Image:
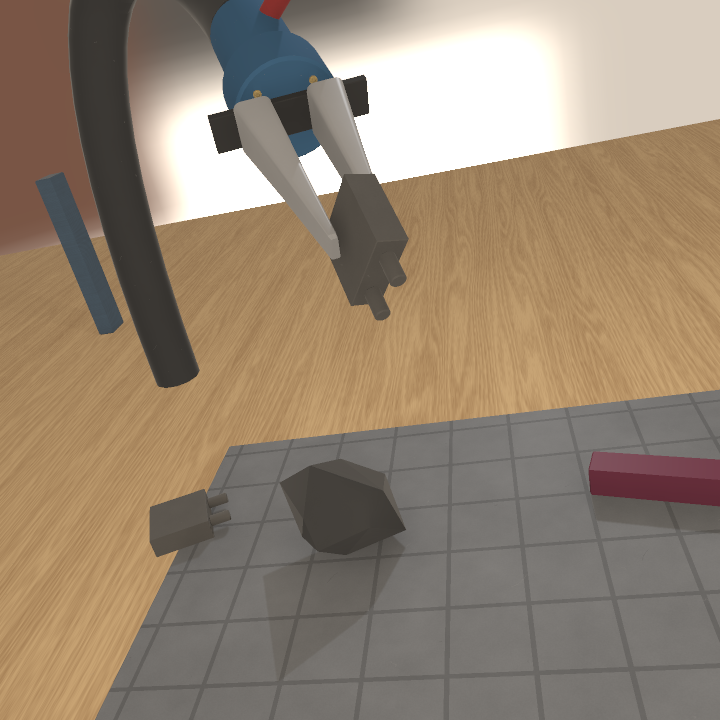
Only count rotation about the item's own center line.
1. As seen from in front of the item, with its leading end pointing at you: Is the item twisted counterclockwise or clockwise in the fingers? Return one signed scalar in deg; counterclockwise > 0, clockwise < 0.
-19
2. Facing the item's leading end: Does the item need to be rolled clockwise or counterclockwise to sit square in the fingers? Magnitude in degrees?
19 degrees counterclockwise
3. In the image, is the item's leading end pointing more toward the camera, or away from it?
Toward
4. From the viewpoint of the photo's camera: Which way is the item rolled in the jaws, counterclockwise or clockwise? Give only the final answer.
Clockwise
